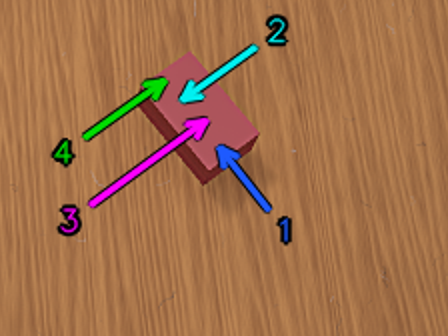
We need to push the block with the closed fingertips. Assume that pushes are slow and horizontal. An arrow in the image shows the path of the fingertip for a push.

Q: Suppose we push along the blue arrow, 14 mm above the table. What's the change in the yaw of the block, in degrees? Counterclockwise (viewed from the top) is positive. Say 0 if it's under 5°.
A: 0
